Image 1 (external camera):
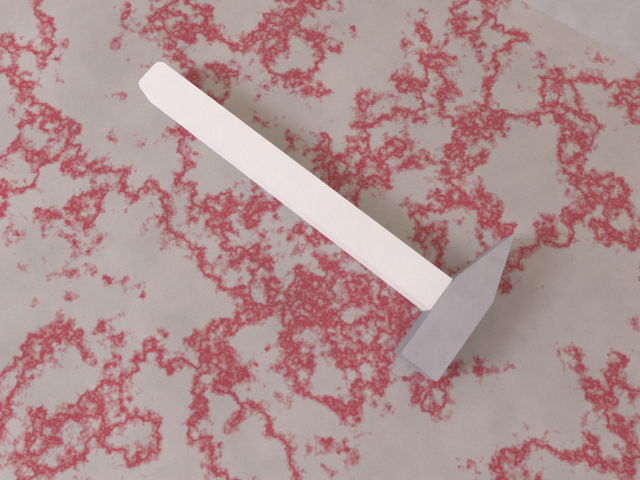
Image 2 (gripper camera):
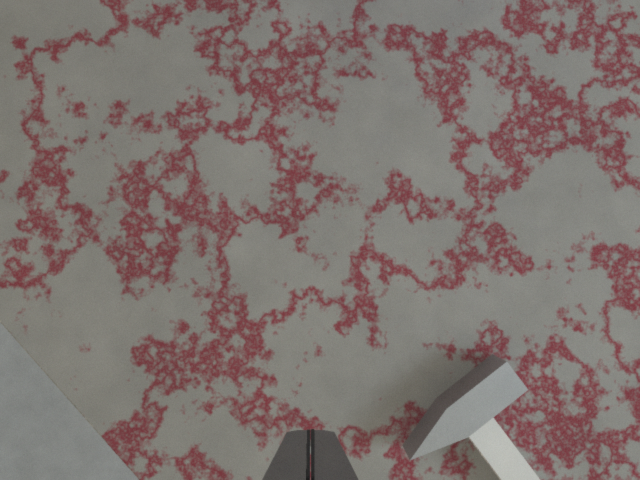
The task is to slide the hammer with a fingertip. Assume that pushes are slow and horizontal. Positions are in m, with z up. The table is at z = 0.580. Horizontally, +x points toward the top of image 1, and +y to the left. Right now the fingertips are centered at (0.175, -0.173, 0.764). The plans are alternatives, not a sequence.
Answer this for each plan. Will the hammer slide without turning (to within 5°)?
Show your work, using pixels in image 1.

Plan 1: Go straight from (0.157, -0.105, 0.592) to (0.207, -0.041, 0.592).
Center of mass: (429, 294)
Path: (547, 379) to (426, 287)
Looking along the push, its line passes 0.002 m right of the center of mass.
That leaves almost no lever to turn it.
Answer: Yes.

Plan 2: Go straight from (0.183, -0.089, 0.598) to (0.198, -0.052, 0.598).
Center of mass: (429, 294)
Path: (519, 329) to (449, 302)
Looking along the push, its line passes 0.001 m left of the center of mass.
That leaves almost no lever to turn it.
Answer: Yes.

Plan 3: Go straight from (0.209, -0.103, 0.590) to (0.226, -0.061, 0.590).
Center of mass: (429, 294)
Path: (533, 284) to (458, 254)
Looking along the push, its line passes 0.028 m right of the center of mass.
Pushing on the right turns it counterclockwise.
Answer: No.
